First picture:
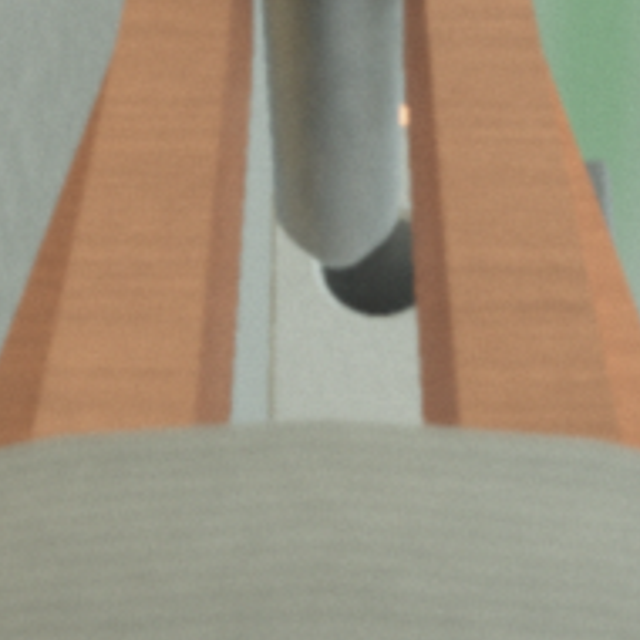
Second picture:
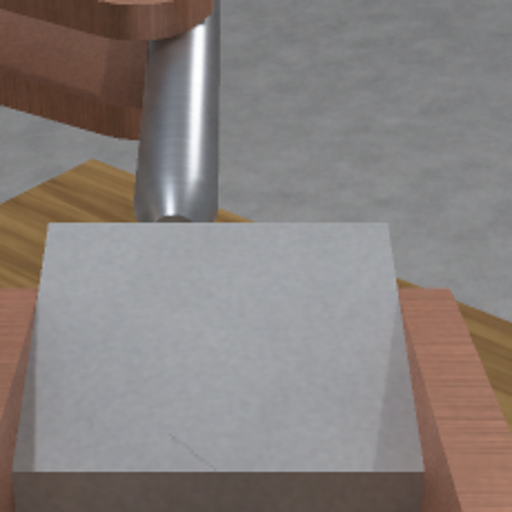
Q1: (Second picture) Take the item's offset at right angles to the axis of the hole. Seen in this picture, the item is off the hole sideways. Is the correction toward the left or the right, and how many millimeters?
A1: Toward the right, 7.0 mm
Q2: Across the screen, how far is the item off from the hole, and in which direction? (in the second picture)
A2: 7.0 mm to the left
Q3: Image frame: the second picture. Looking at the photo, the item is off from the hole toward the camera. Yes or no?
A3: No
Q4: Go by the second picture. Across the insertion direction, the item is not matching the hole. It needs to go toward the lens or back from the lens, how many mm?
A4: Toward the lens, 3.6 mm.
